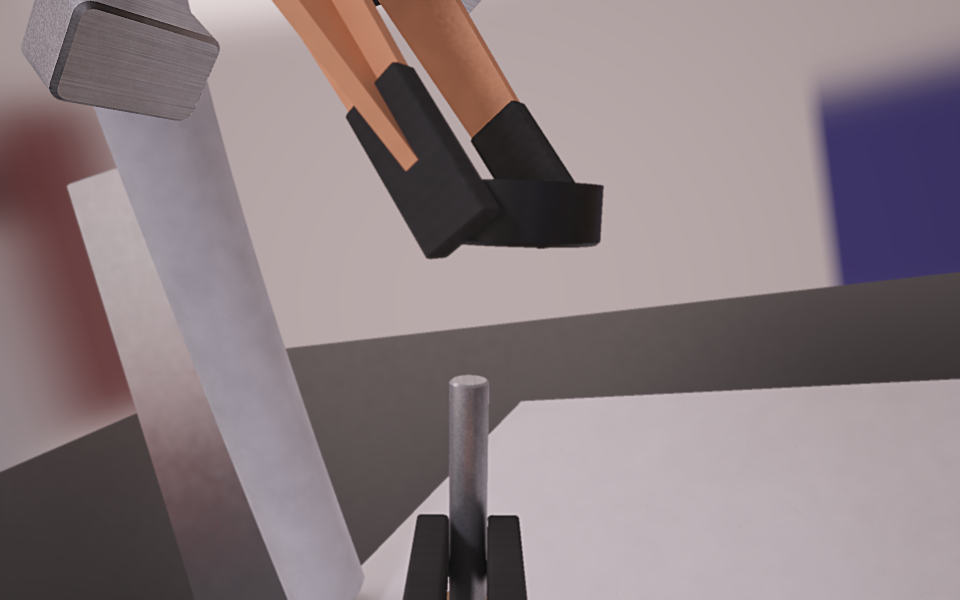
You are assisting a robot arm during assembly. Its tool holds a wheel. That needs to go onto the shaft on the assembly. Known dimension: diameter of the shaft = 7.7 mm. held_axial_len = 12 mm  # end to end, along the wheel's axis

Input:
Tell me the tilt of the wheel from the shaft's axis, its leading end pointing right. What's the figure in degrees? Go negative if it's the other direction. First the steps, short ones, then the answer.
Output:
Leading end at (509, 241)
10 mm back along its center line: (511, 192)
If it were straight, that would be at (510, 192)
The difference has a component of 1.0 px right
At about 4.92 px/mm, that's 1.0 / 4.92 = 0.2 mm
Its rear end leans asin(0.2 / 10) = 1° that way, so its leading end points left
=> -1
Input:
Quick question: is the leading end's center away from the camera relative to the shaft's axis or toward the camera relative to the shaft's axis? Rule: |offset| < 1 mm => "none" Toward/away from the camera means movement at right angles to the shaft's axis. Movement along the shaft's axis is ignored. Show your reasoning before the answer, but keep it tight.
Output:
Leading end at (509, 241), shaft at (469, 379)
Gap along the axis ≈ 26.3 mm
Pushed straight on, it lands at (507, 365)
Its miss has a component of 14.5 px away from the camera
Scale that way ≈ 1.32 px/mm
Offset = 14.5 / 1.32 = 11.0 mm
=> Away
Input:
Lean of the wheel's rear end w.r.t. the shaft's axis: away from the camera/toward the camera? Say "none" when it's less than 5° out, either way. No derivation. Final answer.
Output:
none
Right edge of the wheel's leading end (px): (599, 244)
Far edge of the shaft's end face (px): (469, 375)
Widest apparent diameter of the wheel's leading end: 179 px
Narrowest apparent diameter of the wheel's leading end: 10 px
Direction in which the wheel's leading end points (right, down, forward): [-0.03, 0.99, 0.15]
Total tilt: 1°
